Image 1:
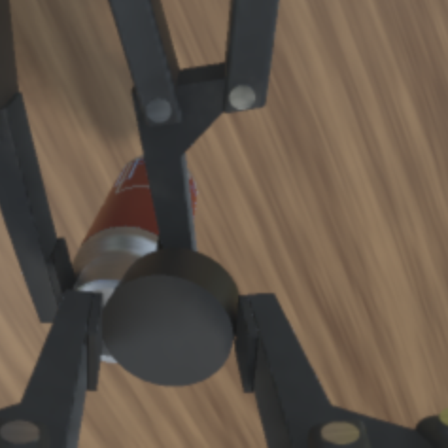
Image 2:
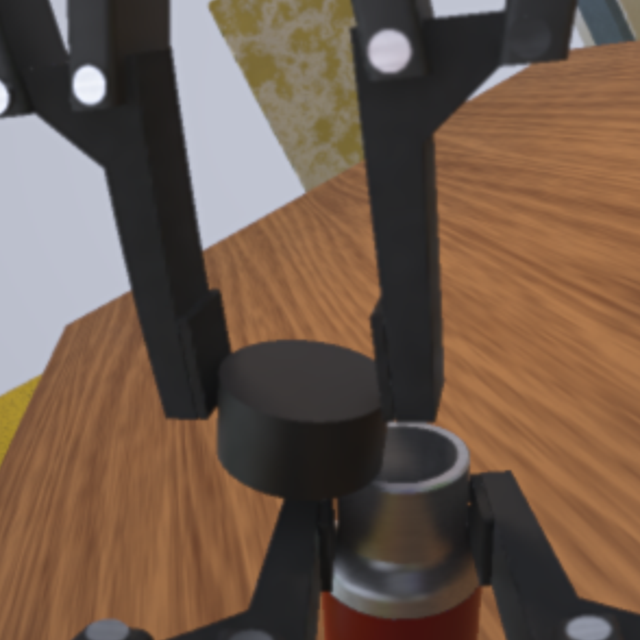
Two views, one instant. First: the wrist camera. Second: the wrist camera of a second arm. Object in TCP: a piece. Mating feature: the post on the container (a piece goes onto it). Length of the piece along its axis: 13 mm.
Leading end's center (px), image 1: [179, 301]
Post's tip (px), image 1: [112, 323]
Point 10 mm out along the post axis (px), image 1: [103, 348]
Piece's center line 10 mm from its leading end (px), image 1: [168, 326]
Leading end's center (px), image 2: [299, 453]
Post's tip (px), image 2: [402, 453]
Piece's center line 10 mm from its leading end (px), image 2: [304, 393]
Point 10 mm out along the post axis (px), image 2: [402, 395]
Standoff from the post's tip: 4 mm
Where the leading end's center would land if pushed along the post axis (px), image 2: [300, 473]
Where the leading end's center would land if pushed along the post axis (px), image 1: [180, 293]
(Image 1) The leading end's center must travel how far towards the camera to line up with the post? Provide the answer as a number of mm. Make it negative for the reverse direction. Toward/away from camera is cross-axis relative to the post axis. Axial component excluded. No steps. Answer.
-11
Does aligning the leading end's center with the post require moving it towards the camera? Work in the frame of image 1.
No
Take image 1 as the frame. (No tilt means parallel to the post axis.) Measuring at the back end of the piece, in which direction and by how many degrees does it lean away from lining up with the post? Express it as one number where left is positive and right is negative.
+7°
